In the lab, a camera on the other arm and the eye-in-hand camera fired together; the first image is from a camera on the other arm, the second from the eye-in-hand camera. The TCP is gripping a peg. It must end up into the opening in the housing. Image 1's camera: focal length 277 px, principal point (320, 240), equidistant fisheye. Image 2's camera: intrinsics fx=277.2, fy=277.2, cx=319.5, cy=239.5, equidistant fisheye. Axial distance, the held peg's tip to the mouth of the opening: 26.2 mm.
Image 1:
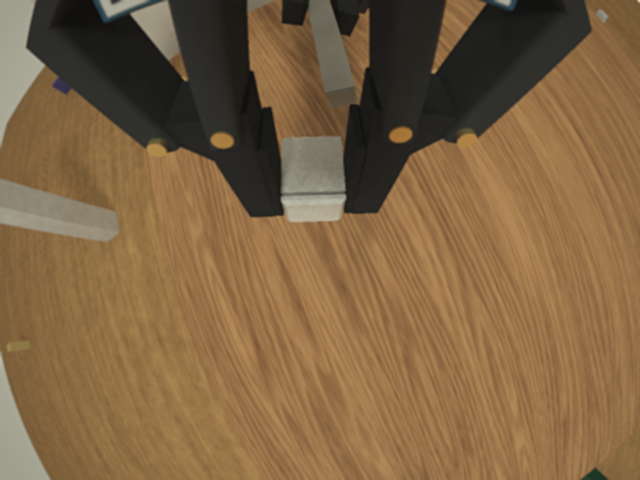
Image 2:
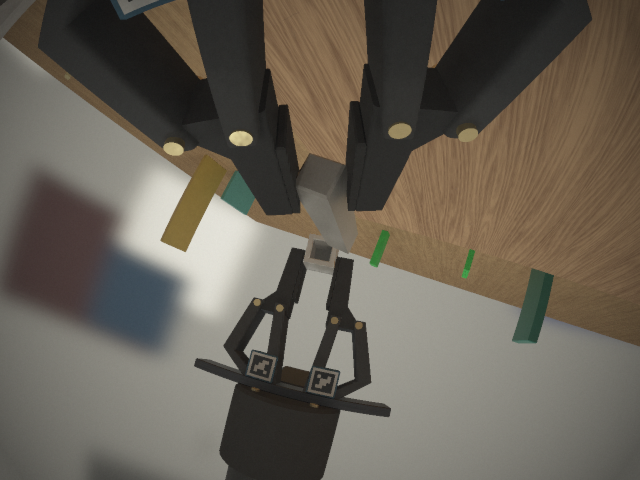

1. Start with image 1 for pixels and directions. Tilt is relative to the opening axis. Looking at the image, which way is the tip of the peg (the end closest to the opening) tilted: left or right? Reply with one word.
right
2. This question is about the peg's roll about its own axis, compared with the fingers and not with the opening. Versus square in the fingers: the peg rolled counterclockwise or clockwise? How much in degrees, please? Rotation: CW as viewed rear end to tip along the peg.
29° clockwise
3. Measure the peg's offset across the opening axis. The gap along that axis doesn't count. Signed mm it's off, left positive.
-13 mm
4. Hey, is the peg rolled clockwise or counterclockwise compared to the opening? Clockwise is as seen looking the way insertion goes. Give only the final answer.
Clockwise
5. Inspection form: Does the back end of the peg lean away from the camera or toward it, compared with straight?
The back end leans 6° toward the camera.
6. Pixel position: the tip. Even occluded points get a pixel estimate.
(342, 98)
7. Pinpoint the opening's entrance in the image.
(312, 151)
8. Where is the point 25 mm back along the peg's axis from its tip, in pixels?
(333, 58)
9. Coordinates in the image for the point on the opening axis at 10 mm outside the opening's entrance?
(311, 129)
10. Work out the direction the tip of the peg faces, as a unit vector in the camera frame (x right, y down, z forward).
[0.14, 0.98, -0.14]
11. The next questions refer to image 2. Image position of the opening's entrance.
(321, 250)
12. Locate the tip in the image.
(343, 239)
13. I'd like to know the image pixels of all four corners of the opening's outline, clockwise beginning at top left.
(314, 239), (333, 242), (329, 261), (309, 257)
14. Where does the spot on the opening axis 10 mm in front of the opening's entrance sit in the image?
(320, 245)
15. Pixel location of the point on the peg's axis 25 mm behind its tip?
(337, 225)
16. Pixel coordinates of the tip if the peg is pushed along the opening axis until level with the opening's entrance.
(342, 253)
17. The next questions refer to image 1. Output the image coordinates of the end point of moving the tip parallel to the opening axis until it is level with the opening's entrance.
(348, 151)
